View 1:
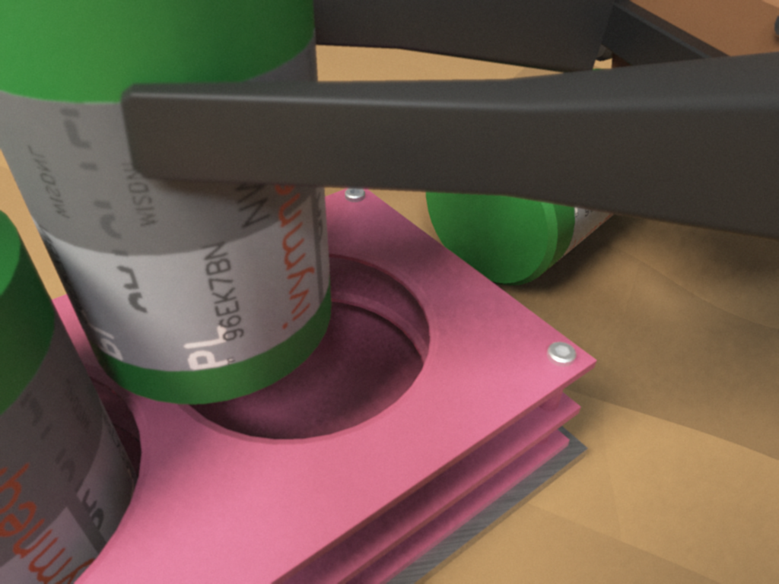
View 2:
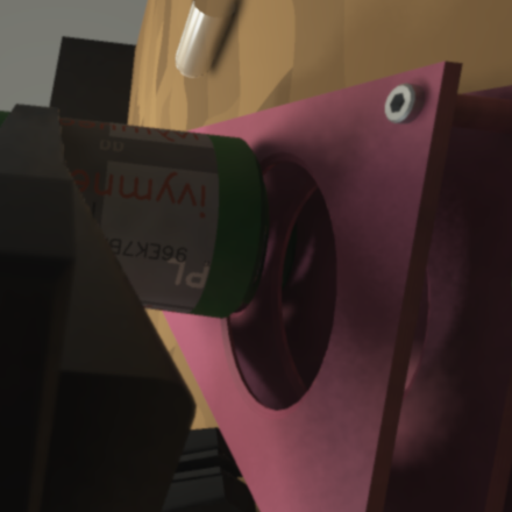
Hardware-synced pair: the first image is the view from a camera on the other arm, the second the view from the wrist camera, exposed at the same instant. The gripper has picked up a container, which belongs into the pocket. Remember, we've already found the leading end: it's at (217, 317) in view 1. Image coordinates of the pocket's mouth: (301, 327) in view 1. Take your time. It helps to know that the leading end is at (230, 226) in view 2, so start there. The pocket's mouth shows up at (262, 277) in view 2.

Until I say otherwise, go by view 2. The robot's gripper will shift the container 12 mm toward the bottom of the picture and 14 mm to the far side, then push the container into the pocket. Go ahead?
Not yet. That move goes the wrong way. Move the container 12 mm toward the bottom of the picture and 14 mm to the near side. Then slide it straight in.
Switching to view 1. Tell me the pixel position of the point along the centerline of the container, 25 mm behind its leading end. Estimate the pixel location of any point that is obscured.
(195, 227)
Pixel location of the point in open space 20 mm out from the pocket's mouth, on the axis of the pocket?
(292, 259)
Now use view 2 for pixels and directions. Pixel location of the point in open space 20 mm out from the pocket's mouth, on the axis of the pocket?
(182, 265)
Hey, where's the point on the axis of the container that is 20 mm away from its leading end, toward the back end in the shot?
(160, 217)
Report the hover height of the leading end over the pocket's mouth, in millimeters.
4
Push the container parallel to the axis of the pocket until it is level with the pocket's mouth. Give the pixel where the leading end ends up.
(245, 228)
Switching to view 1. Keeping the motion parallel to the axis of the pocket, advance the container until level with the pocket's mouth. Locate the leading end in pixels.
(220, 331)
